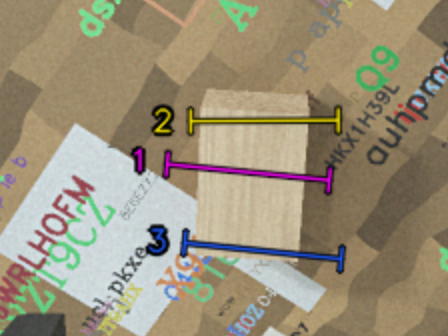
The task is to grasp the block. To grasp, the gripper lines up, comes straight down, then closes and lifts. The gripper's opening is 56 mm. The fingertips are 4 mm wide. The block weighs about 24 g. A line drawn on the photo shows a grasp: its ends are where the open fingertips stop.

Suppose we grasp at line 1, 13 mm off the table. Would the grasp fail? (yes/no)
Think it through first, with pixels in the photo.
Open fingertips: (167, 164) and (329, 180)
Way in: clear.
The fingers overlap it by 9 mm from their tips.
Width at the pads: 34 mm
Once gripped, the pads press on it head-on.
Weight: about 24 g
Center of mass: (252, 174), 2 mm horizontally from the middle of where it's gripped
The pads can hold that.
Answer: no
